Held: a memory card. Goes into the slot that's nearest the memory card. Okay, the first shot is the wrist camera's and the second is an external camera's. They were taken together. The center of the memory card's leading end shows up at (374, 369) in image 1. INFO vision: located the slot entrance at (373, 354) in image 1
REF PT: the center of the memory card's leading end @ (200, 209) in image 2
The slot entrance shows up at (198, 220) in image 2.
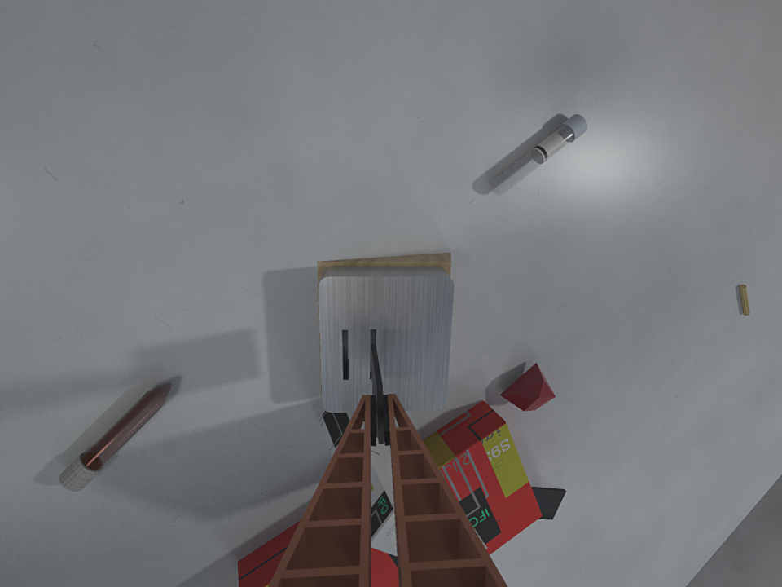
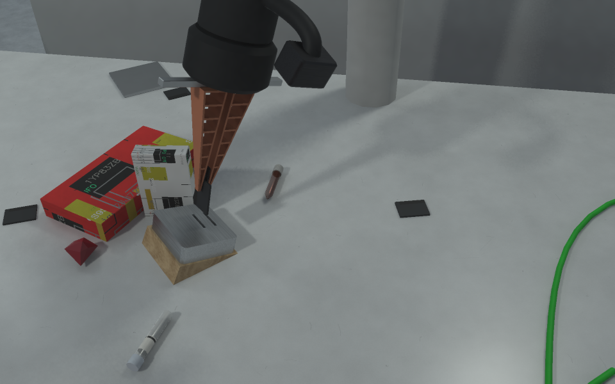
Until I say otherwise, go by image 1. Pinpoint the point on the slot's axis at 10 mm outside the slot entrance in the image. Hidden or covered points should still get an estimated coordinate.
(373, 365)
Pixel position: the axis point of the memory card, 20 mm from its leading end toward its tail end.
(377, 396)
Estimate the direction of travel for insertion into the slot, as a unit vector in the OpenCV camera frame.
[-0.08, -0.30, 0.95]
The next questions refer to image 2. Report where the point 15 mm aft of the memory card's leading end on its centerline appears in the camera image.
(202, 195)
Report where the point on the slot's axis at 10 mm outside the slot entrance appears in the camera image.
(200, 212)
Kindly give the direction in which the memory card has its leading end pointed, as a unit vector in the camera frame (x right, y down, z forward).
[-0.17, 0.87, 0.46]
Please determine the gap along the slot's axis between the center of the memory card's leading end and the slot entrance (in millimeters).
14
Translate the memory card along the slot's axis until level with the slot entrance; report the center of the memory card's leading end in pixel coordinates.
(198, 220)
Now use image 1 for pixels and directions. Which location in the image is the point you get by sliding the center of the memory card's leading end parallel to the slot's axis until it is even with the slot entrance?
(373, 355)
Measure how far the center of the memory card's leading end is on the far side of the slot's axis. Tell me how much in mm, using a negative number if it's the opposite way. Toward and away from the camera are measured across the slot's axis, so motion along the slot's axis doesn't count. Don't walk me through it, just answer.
0
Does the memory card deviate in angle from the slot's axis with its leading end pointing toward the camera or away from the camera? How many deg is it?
2.3° toward
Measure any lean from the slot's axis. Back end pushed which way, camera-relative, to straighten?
Toward the camera.
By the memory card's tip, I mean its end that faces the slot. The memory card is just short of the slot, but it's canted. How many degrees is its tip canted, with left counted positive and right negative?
+2.2°
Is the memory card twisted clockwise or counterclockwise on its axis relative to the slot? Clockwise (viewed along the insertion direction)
Counterclockwise
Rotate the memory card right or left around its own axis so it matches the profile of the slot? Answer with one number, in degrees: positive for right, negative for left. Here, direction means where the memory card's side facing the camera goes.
2.3
